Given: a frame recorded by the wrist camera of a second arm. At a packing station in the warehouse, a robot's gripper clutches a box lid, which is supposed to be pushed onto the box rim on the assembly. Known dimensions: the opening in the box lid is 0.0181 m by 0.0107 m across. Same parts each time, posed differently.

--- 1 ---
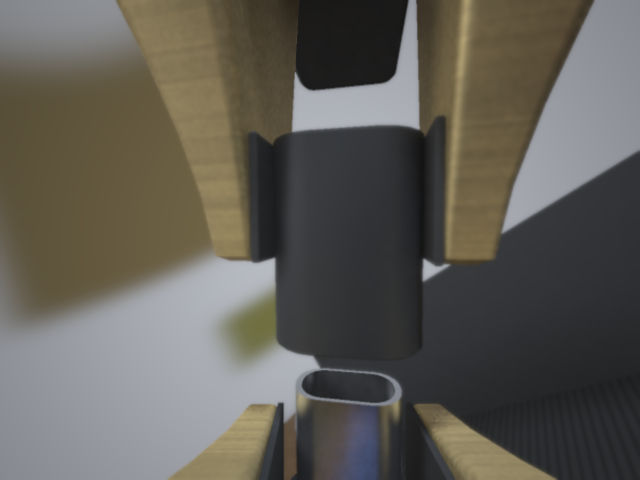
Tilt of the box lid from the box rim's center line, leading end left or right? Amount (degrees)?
0.0°
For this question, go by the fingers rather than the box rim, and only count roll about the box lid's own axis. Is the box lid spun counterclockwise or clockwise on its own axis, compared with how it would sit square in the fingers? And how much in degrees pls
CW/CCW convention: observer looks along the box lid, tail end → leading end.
2.0° counterclockwise
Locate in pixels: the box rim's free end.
(347, 384)

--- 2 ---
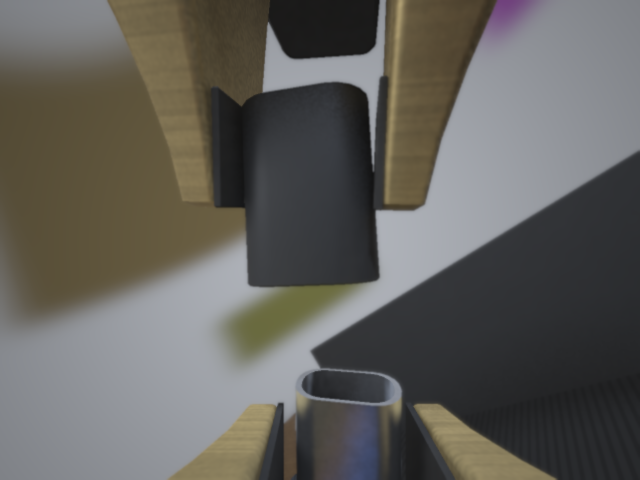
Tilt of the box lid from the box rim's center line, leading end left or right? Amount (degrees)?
2.7° right
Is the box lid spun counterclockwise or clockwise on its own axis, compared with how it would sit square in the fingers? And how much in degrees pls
0.4° clockwise
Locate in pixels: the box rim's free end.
(347, 384)

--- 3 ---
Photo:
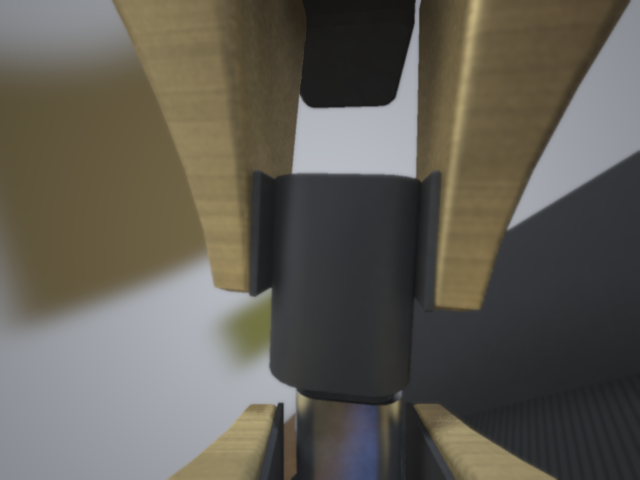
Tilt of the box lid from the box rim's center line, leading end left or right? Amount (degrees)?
2.7° left
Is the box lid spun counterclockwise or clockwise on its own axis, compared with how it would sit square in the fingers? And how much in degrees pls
3.1° counterclockwise
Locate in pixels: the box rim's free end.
(347, 384)

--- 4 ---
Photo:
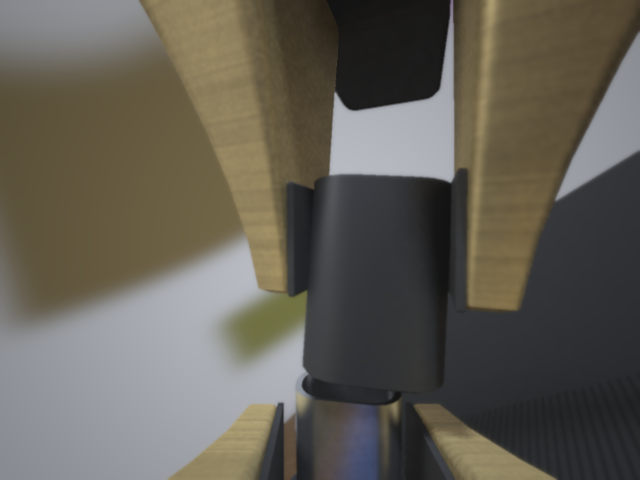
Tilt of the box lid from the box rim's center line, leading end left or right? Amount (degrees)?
3.5° left
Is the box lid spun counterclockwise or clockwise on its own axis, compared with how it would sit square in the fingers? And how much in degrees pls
16.3° counterclockwise
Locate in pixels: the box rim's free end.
(347, 384)
